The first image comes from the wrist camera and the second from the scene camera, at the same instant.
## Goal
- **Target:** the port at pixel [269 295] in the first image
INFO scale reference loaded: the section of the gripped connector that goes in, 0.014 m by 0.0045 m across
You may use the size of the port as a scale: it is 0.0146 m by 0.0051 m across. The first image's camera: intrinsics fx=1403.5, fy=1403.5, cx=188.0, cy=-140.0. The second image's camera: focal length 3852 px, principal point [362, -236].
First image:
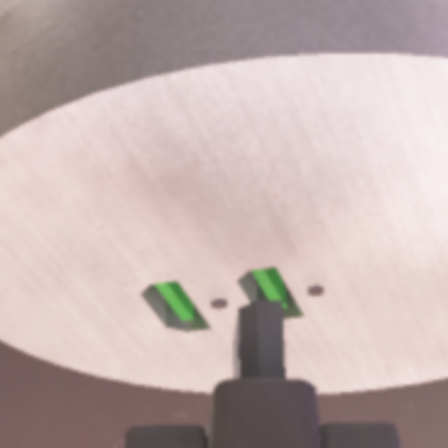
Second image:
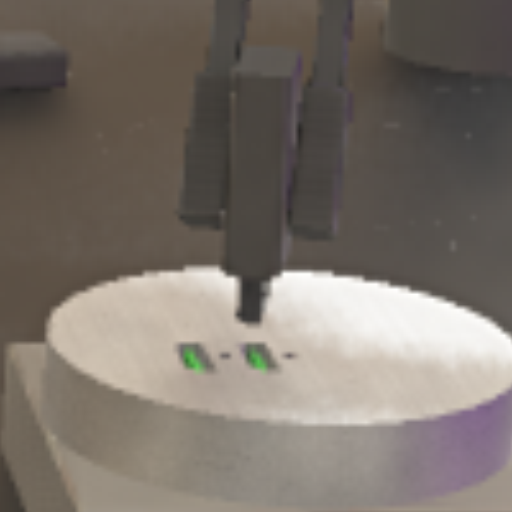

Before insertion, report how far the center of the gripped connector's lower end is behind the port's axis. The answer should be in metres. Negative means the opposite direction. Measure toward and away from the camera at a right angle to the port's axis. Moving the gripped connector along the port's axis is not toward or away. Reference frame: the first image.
-0.0064
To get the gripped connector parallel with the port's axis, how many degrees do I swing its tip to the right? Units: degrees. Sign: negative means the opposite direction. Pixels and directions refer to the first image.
-1.0
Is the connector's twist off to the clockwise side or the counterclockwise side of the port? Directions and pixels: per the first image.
clockwise
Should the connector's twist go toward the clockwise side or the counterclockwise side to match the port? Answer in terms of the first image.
counterclockwise
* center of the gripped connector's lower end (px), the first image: [256, 324]
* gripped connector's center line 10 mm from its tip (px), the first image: [259, 420]
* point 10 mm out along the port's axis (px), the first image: [274, 384]
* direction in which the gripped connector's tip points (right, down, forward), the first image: [0.00, -0.77, 0.63]
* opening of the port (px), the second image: [258, 356]
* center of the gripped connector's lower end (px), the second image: [252, 311]
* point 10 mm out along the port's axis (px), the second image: [263, 300]
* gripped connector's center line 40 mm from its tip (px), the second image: [266, 87]
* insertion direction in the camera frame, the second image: [-0.08, 0.98, 0.17]
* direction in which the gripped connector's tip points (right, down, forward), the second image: [-0.06, 0.98, 0.18]
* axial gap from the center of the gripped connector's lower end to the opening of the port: 0.0058 m
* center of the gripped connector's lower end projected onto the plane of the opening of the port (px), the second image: [249, 344]
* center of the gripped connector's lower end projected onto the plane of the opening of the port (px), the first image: [253, 272]
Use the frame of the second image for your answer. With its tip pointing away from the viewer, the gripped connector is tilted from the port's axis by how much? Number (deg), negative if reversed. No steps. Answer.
0.8
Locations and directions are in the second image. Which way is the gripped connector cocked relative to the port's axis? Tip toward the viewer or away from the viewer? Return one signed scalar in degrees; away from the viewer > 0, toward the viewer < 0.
0.8
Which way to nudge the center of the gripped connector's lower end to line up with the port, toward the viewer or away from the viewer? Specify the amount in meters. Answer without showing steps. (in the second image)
toward, 0.0064 m
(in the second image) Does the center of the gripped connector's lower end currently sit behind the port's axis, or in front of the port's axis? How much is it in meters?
behind, 0.0064 m
